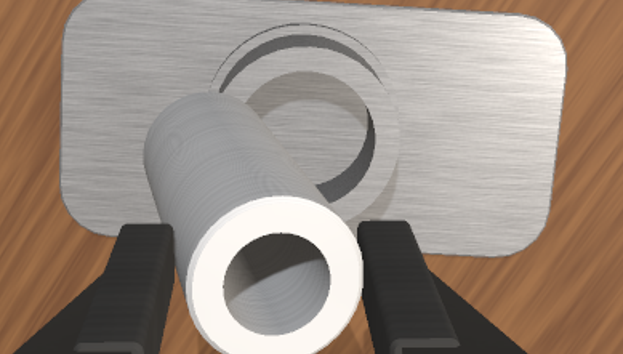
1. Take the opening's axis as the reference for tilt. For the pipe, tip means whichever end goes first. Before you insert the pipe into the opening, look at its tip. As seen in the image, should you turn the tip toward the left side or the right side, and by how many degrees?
The right side, 11 degrees
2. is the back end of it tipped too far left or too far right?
right
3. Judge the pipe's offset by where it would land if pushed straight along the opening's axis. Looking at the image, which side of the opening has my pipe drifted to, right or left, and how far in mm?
Left, 19 mm
